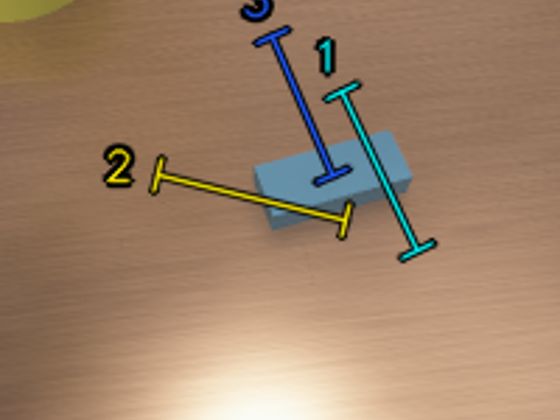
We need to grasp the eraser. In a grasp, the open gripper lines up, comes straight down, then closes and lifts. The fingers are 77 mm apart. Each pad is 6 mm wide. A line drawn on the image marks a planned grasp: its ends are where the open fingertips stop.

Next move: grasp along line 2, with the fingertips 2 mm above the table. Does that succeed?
No
